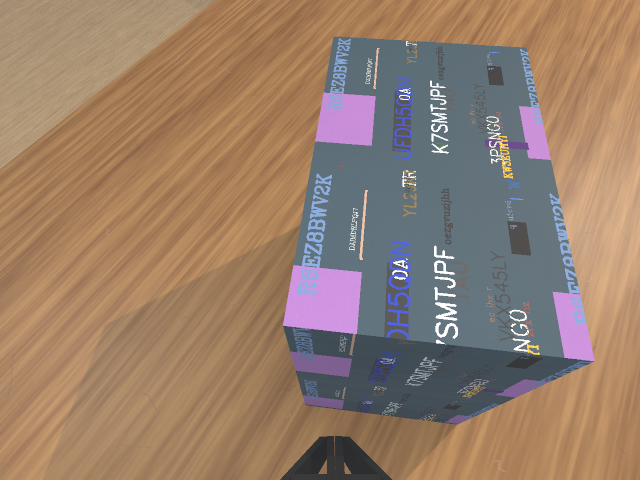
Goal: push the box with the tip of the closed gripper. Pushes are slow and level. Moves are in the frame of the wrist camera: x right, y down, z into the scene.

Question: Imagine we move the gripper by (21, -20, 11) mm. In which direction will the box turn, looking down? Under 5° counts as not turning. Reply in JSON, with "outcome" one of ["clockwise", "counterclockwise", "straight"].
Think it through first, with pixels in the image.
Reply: The push goes from (334, 447) to (417, 346).
In the image, it goes mostly up.
The center of mass is at (401, 249). Projected to the push's height, it's at (409, 223).
The push's line passes right of the center of mass.
Pushing up, right of the center of mass, turns it counterclockwise.
Answer: {"outcome": "counterclockwise"}

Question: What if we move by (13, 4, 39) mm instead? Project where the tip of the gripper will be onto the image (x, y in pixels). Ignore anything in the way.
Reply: (371, 400)

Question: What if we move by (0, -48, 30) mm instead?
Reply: (330, 238)
